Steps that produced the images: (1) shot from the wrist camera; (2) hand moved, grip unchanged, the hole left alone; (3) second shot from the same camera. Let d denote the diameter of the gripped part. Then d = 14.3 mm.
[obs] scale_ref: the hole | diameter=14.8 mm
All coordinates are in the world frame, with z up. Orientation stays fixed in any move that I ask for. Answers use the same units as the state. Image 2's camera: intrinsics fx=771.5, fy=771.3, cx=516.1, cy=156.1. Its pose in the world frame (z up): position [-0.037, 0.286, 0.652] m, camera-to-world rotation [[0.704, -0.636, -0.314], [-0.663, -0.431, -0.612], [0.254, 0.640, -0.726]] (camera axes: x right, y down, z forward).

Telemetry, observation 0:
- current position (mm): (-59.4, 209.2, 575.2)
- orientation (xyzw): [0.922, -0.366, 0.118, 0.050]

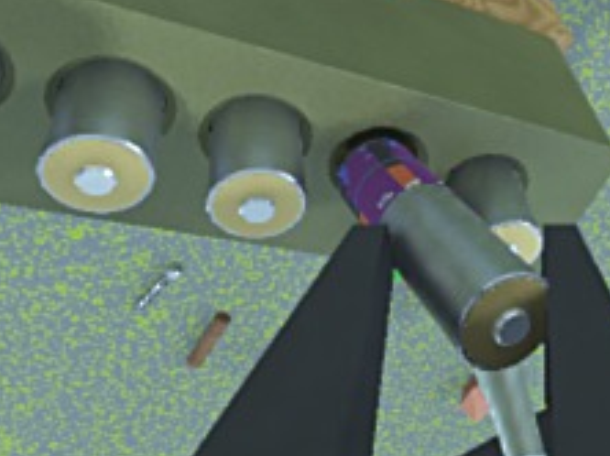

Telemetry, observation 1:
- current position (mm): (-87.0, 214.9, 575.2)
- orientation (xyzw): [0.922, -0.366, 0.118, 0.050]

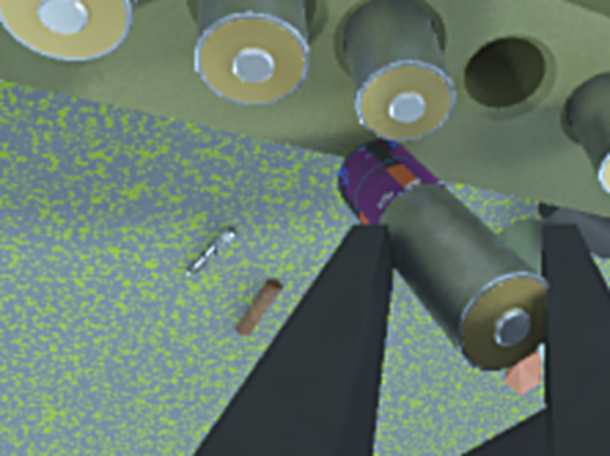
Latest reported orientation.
[0.922, -0.366, 0.118, 0.050]
